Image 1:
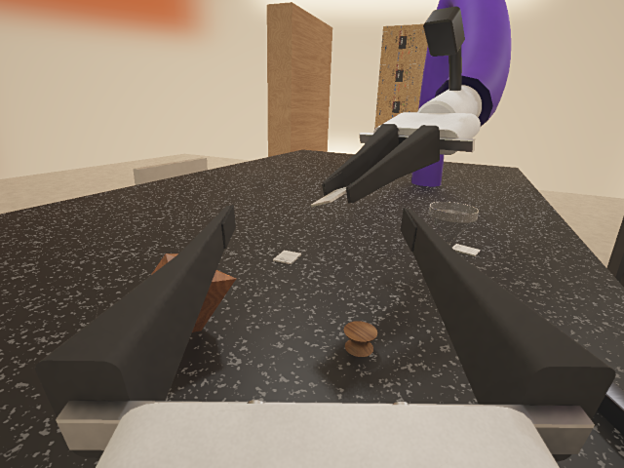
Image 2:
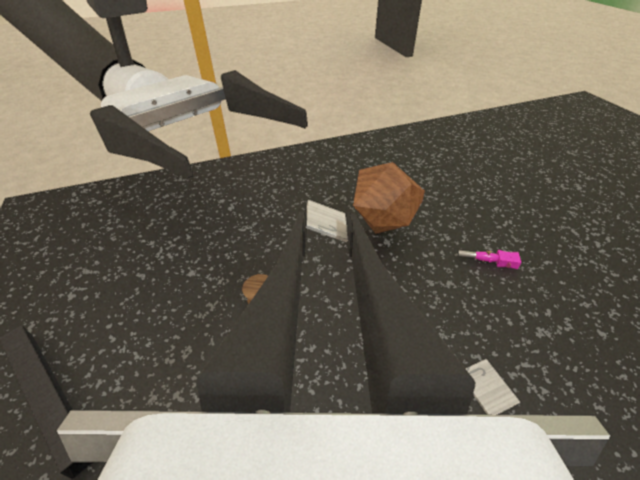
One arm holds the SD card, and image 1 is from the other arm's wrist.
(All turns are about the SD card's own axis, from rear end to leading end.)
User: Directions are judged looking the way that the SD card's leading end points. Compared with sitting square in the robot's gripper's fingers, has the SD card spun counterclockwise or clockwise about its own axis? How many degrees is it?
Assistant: 21° clockwise
